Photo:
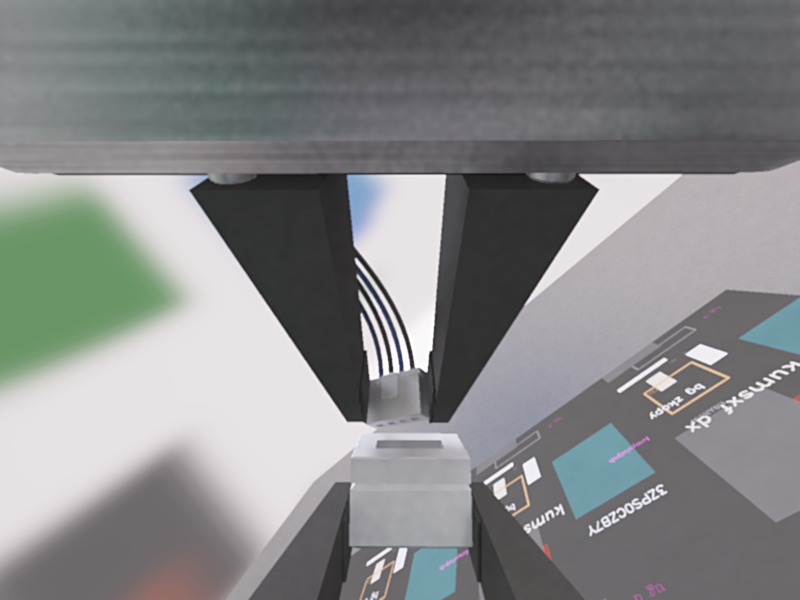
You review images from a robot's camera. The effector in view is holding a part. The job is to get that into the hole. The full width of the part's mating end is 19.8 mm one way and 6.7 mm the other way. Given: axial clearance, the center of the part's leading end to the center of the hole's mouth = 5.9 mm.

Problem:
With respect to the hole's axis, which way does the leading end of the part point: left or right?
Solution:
right
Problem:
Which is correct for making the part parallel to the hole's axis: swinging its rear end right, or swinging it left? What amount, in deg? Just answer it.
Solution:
2° right
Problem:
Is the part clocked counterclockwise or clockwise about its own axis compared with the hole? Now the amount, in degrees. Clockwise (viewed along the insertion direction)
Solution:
31° clockwise
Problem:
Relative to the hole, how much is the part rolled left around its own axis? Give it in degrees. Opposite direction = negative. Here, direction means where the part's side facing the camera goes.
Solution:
31
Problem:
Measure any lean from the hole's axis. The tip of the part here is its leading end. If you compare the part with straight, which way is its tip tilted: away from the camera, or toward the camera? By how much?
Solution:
Toward the camera, 31 degrees
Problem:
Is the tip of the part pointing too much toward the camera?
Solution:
Yes
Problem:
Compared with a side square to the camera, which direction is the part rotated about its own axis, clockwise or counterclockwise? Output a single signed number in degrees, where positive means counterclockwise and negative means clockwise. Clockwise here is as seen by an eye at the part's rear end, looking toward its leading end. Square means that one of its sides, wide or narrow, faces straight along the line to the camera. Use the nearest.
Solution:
-31
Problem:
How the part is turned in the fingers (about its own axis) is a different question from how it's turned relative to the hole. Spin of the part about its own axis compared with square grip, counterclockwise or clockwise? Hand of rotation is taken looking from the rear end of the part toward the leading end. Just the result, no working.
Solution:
clockwise
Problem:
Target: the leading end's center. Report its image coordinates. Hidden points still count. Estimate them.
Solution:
(397,422)
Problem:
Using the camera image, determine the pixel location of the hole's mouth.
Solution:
(409,444)
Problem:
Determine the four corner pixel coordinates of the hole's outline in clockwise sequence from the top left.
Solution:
(377,439), (441,439), (444,448), (375,448)
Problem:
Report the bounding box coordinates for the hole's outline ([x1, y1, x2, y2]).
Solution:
[375, 439, 444, 448]
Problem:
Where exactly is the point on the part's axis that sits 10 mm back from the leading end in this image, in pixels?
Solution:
(396,390)
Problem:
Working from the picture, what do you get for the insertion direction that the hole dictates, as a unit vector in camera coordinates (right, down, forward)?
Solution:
[0.00, 1.00, -0.10]
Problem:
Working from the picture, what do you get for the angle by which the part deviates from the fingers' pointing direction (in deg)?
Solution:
76
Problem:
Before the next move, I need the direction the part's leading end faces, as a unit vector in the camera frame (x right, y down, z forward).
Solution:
[0.02, 0.80, -0.60]
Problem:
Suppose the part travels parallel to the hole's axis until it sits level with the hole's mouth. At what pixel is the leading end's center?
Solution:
(397,442)
